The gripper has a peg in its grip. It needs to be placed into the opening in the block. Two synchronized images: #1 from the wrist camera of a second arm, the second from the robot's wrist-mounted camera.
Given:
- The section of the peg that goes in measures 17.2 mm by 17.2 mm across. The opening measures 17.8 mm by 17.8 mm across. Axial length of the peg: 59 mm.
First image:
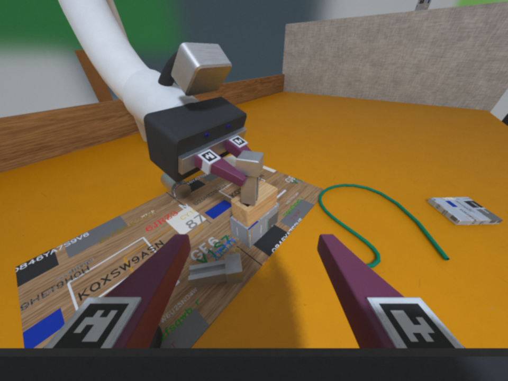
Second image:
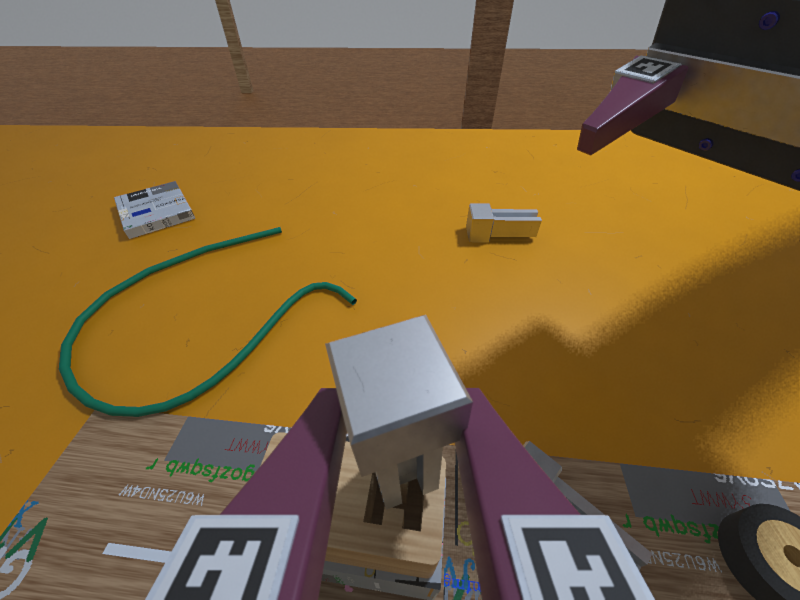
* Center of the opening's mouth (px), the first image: (247, 200)
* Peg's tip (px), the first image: (250, 199)
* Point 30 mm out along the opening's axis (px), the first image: (246, 180)
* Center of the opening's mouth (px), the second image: (396, 495)
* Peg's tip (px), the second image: (403, 471)
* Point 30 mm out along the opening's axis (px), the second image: (395, 459)
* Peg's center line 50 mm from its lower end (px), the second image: (395, 390)
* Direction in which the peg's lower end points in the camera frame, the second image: [0.04, 0.70, 0.72]
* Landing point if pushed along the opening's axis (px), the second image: (403, 476)
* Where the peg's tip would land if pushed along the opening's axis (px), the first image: (250, 202)
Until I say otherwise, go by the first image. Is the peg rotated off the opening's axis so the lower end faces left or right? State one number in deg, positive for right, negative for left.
-2
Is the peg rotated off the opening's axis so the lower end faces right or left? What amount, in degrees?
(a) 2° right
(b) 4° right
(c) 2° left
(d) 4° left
c
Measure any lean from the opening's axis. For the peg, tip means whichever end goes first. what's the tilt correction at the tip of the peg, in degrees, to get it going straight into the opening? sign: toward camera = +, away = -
-2°
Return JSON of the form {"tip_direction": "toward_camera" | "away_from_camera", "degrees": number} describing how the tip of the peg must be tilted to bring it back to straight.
{"tip_direction": "away_from_camera", "degrees": 2}
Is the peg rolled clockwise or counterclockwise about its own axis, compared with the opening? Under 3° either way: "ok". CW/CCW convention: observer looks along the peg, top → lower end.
Counterclockwise
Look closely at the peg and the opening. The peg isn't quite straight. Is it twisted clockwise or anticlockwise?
anticlockwise
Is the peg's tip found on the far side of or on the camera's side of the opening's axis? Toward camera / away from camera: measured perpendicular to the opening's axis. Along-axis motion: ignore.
Camera's side
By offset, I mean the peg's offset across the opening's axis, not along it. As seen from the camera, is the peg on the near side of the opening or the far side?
near
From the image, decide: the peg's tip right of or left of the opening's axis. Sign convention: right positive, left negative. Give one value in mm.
3
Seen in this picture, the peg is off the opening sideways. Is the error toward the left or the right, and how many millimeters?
Toward the right, 3 mm
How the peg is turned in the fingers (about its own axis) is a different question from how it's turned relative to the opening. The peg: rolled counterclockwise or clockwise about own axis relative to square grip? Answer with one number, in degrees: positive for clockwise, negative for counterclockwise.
-19
